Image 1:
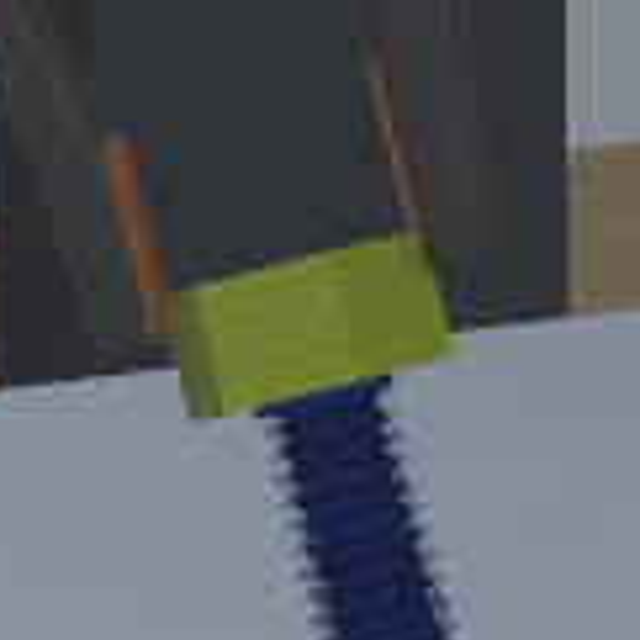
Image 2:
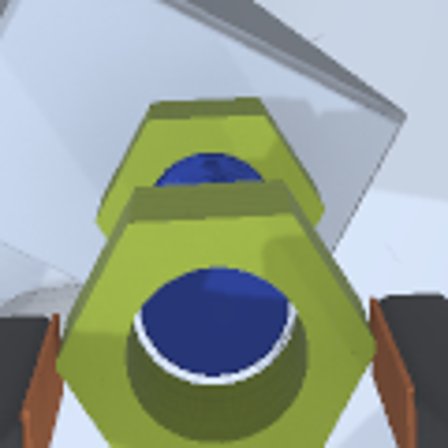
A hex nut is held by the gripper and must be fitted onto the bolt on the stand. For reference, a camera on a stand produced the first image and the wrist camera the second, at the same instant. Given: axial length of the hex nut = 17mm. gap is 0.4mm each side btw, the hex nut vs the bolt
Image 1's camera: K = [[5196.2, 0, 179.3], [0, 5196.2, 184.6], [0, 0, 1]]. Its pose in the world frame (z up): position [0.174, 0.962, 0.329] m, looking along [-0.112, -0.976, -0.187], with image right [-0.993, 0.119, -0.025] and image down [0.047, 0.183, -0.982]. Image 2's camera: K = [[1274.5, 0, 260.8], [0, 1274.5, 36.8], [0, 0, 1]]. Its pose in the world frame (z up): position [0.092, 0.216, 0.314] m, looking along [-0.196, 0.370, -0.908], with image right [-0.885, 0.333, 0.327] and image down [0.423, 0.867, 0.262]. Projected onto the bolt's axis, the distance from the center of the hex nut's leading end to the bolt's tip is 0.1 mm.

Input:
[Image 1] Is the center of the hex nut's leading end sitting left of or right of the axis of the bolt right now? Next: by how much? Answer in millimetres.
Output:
0.0 mm

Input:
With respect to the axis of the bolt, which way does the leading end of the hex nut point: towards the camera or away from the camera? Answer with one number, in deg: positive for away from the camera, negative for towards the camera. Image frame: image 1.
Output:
0.0
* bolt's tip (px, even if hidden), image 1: [322, 390]
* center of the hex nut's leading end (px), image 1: [321, 389]
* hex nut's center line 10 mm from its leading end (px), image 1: [302, 315]
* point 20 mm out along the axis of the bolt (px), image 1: [283, 243]
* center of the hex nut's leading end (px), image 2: [214, 306]
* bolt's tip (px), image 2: [214, 305]
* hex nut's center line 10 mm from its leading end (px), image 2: [216, 334]
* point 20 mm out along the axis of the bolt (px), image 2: [217, 365]
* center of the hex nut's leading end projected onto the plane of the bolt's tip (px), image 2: [214, 305]
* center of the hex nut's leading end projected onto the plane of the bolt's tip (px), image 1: [322, 390]
